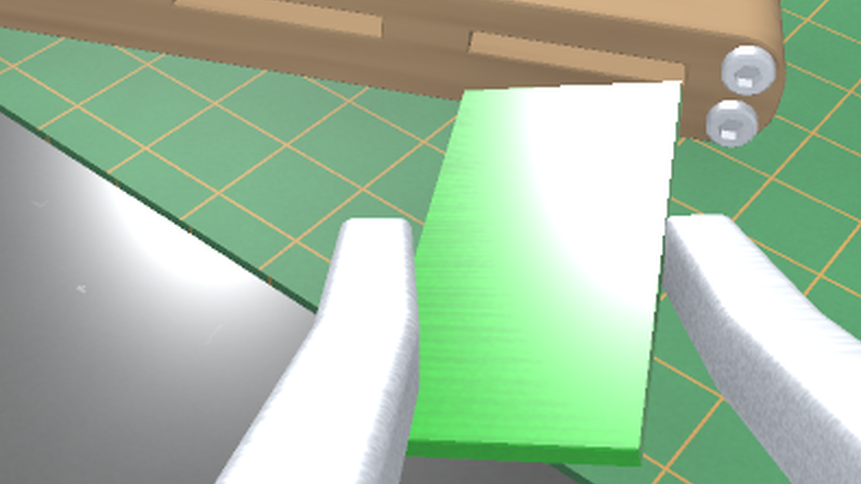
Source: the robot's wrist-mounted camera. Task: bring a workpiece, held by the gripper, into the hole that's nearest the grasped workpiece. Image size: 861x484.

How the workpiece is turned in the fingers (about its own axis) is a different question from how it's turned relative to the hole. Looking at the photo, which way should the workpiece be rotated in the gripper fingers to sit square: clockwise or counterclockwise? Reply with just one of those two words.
clockwise
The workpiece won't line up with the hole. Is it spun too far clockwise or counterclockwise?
It's spun 17° too far counterclockwise.
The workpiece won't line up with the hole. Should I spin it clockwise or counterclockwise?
Spin it 17° clockwise.
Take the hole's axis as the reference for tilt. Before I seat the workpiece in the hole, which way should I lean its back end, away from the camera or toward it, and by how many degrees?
Toward the camera, by 2 degrees.
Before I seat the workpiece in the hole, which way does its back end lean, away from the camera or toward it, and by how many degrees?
Away from the camera, by 2 degrees.
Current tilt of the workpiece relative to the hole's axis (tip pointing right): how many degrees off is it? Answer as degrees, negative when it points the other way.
+3
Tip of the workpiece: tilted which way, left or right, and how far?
3° to the right
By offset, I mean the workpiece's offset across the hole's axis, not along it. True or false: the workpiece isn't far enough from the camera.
False
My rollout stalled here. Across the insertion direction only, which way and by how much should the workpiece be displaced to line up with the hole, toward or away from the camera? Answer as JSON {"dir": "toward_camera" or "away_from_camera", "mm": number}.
{"dir": "toward_camera", "mm": 2.4}
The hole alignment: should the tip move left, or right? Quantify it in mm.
right, 0.3 mm
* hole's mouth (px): (577,59)
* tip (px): (571,94)
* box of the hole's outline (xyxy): [468, 31, 689, 86]
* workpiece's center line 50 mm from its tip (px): (512,381)
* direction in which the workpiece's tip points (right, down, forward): [0.22, -0.68, 0.70]
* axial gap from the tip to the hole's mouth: 4.7 mm
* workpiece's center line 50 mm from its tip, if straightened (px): (537,373)
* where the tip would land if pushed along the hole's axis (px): (574,73)
